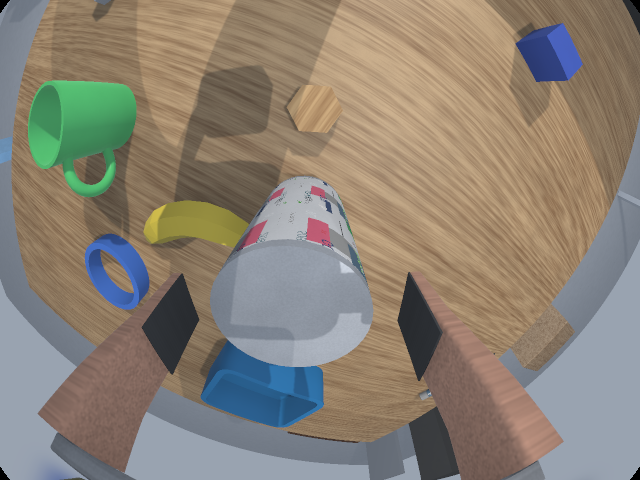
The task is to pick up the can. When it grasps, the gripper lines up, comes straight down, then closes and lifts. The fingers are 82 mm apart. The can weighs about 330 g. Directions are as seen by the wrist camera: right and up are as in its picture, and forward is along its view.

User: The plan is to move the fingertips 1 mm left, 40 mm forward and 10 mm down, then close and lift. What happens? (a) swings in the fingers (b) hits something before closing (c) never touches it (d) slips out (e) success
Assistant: e

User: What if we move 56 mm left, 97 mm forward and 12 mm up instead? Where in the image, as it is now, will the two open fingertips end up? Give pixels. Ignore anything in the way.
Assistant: (190, 253) and (286, 253)

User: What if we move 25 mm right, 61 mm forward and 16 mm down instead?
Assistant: (277, 302) and (406, 298)

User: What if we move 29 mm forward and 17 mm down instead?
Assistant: (220, 317) and (382, 317)

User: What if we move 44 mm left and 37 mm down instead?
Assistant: (130, 358) and (288, 384)

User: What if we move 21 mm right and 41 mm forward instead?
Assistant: (263, 283) and (413, 279)

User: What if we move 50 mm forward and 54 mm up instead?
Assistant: (233, 188) and (373, 185)

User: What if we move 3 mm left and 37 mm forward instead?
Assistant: (220, 282) and (374, 282)

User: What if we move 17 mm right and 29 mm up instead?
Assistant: (228, 224) and (444, 222)
